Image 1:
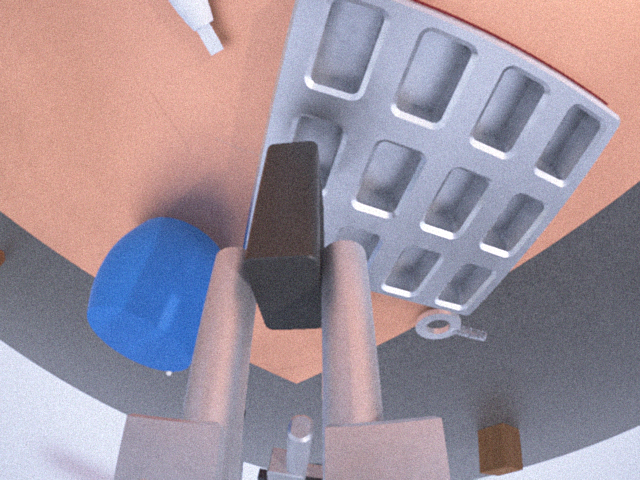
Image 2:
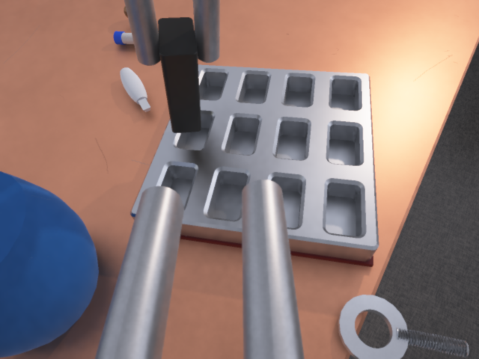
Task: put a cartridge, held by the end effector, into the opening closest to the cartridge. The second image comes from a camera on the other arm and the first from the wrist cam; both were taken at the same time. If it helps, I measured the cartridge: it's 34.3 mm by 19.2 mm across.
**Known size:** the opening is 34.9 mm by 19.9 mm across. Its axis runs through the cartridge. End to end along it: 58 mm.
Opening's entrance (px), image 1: [311, 158]
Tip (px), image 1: [297, 179]
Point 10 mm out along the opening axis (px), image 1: [307, 170]
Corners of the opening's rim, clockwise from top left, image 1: [298, 116], [345, 130], [322, 195], [281, 183]
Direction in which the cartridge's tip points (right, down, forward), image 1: [0.00, -0.70, 0.72]
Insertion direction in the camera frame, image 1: [0.13, -0.67, 0.73]
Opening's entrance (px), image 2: [194, 128]
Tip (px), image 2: [185, 114]
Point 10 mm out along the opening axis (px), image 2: [192, 118]
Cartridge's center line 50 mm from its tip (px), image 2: [178, 48]
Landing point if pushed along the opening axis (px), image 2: [189, 130]
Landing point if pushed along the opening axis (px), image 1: [303, 159]
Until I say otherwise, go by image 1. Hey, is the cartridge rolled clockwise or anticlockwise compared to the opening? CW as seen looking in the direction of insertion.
Anticlockwise
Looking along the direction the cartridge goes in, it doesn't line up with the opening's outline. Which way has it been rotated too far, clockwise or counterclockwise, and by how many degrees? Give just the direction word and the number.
counterclockwise 20
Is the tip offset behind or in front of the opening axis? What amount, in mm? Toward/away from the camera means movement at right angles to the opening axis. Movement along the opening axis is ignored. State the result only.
Behind, 1.8 mm
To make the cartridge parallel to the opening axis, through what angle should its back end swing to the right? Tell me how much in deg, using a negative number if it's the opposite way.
-8
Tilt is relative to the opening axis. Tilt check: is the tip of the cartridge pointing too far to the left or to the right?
left
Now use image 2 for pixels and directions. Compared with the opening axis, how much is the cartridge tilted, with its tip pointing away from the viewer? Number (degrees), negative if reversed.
+3
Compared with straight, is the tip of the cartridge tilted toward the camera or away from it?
The tip is tilted 3° away from the camera.
